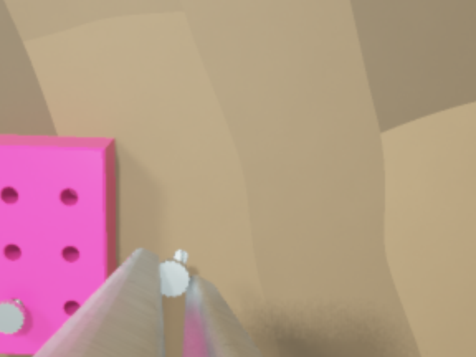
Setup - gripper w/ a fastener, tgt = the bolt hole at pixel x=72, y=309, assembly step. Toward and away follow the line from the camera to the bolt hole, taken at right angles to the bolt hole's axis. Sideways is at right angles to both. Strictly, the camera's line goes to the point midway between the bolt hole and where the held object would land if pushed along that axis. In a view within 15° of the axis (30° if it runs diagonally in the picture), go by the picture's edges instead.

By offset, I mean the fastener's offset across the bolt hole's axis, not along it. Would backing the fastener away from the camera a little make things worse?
No
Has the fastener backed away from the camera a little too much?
No
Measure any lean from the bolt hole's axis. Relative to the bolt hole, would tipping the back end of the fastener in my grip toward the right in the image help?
Yes
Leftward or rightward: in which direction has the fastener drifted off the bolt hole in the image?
Rightward
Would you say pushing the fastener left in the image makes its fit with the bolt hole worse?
No
